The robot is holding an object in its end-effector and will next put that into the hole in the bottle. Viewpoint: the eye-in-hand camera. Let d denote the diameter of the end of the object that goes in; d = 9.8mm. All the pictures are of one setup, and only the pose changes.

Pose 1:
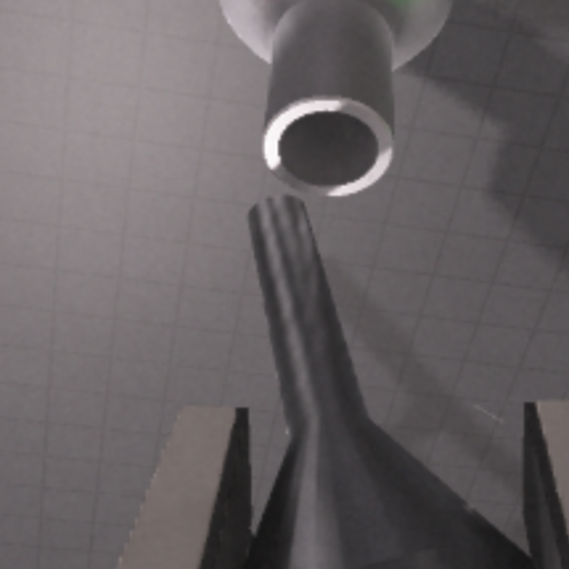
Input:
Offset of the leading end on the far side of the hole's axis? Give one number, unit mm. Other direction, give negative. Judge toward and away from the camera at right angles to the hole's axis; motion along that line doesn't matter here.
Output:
10.4
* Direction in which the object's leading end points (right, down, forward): [-0.27, -0.74, 0.62]

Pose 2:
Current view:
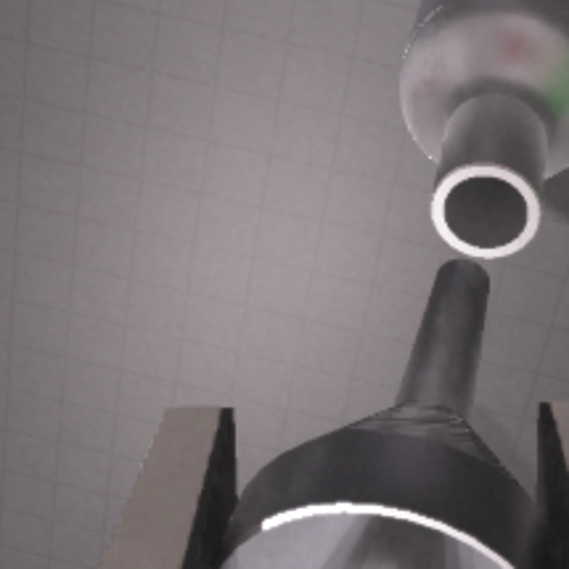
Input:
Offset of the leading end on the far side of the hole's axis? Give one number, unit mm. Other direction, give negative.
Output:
1.8
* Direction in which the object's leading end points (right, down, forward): [0.16, -0.40, 0.90]

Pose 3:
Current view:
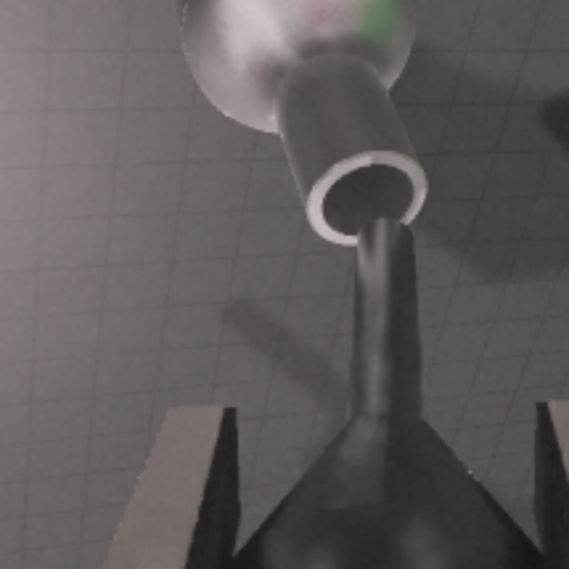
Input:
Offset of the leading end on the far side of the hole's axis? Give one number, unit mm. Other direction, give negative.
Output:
5.7
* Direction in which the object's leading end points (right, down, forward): [-0.03, -0.60, 0.80]

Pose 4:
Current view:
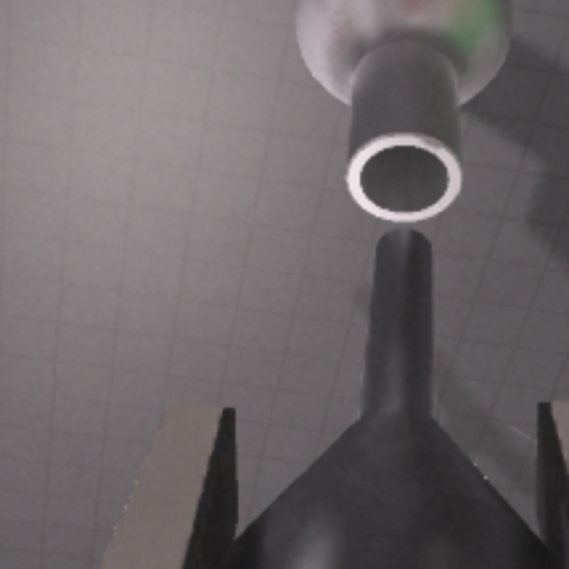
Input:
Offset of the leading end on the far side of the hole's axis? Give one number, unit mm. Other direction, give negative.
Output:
2.7
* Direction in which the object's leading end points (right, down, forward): [0.01, -0.55, 0.84]

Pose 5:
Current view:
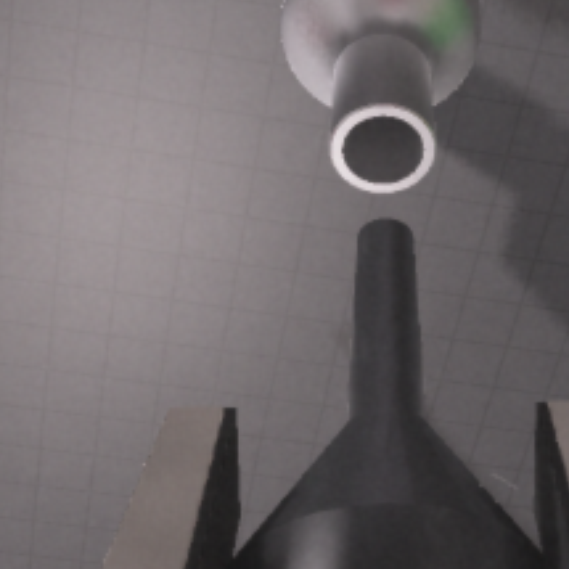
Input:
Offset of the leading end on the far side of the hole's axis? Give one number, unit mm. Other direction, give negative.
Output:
-3.9
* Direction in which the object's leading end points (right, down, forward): [-0.03, -0.60, 0.80]

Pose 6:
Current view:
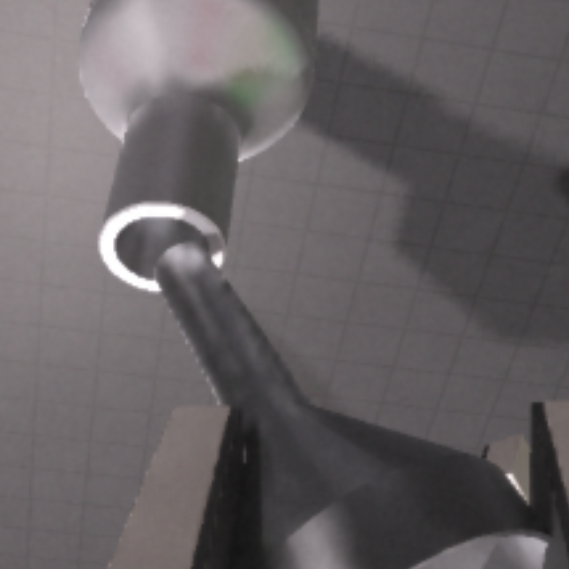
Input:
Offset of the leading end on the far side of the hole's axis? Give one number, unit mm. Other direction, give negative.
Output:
0.2
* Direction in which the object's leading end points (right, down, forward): [-0.52, -0.52, 0.68]

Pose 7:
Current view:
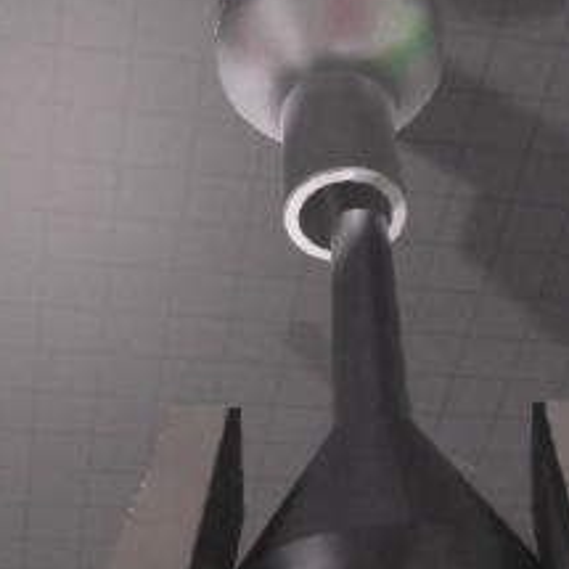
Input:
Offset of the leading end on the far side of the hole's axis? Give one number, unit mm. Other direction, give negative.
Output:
0.6
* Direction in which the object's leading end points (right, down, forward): [-0.09, -0.65, 0.75]
